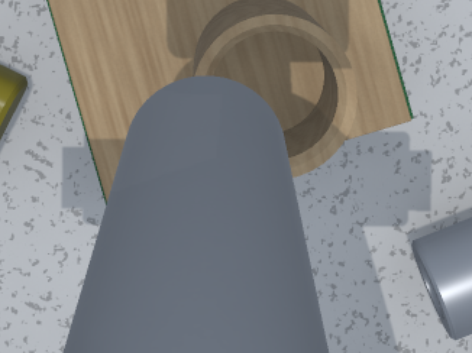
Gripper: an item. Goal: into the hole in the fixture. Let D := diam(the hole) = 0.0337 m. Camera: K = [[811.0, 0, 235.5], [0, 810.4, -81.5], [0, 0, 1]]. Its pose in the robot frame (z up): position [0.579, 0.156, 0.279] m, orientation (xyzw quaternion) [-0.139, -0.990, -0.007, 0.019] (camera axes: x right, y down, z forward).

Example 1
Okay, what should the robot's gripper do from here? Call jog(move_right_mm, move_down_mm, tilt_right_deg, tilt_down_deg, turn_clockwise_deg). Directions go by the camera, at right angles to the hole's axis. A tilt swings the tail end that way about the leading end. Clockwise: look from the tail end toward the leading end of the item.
jog(18.0, 0.2, 1, -6, 0)
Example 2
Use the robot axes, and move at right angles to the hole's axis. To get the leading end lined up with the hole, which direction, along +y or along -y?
+y
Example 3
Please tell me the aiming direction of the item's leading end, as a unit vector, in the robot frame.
[-0.05, -0.10, -0.99]
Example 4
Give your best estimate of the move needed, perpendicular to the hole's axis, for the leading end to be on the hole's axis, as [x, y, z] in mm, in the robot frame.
[-17.3, 5.1, 0.0]
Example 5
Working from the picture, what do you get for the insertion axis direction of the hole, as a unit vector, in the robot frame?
[0.00, 0.00, -1.00]
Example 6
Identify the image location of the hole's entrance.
[274, 97]
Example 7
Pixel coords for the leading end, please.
[205, 153]
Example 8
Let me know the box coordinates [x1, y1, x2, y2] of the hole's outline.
[210, 32, 339, 161]
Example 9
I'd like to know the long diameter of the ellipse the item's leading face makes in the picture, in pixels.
161
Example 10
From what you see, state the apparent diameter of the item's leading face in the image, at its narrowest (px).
153
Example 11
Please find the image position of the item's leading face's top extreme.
[205, 75]
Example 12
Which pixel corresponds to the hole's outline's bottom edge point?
[274, 162]
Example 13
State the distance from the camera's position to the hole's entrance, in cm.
21.5 cm
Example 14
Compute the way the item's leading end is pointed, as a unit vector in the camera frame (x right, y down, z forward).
[-0.02, -0.12, 0.99]
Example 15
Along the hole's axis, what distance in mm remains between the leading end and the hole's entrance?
Unclear from nearly end-on: about 45 to 67 mm. A look from the side would settle it.
